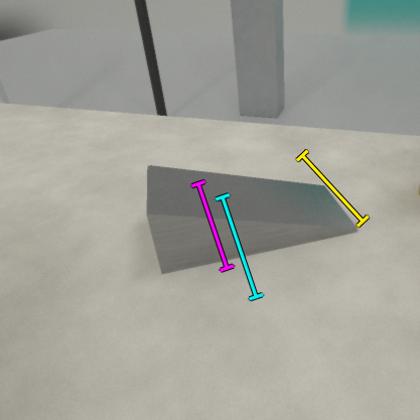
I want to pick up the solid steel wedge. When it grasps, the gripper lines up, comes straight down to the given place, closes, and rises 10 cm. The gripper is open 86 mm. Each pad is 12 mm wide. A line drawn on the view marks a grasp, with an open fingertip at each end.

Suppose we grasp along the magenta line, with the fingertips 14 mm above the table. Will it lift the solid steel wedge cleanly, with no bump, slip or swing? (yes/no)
yes
